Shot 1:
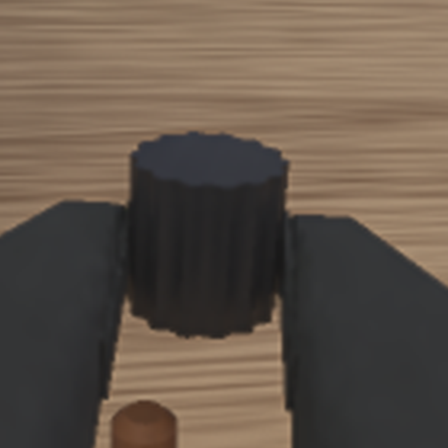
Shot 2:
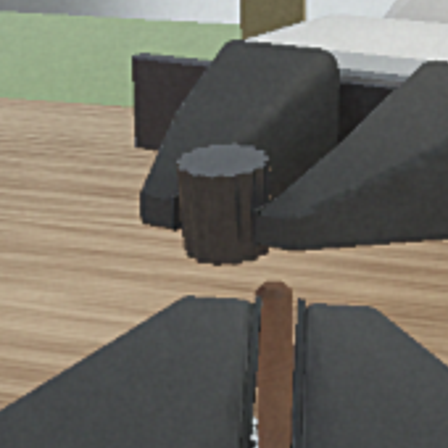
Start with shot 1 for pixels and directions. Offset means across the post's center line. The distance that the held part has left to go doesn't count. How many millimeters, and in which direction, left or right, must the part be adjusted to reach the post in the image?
5.6 mm, left
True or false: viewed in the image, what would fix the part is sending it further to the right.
False
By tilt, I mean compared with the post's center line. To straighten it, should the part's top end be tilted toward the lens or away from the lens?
Toward the lens, 4 degrees.
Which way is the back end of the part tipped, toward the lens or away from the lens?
Away from the lens
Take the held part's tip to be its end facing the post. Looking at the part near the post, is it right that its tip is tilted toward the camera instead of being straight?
Yes
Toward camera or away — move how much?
7.5 mm toward the camera.
